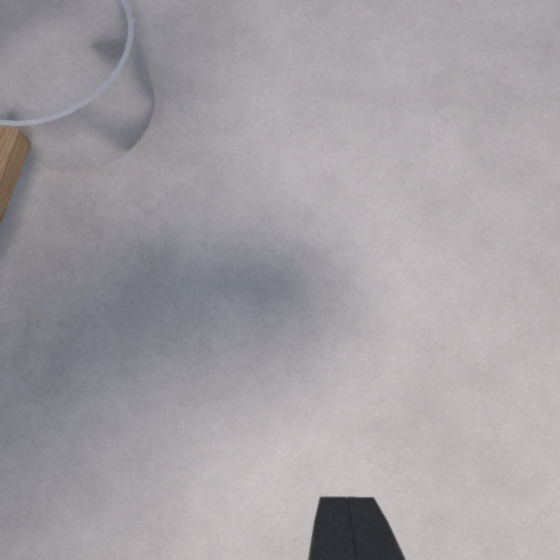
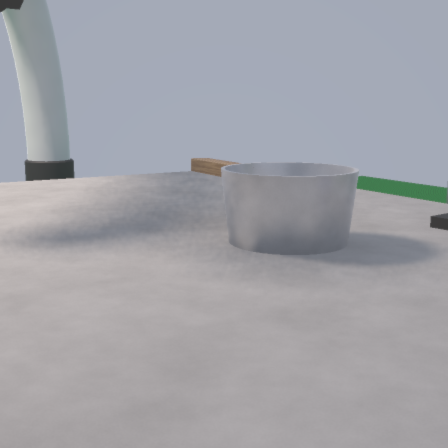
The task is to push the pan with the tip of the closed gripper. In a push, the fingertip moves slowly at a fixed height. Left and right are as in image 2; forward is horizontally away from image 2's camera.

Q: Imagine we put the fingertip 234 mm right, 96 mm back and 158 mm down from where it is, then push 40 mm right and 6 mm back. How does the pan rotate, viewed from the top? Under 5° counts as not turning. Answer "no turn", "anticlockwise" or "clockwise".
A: anticlockwise
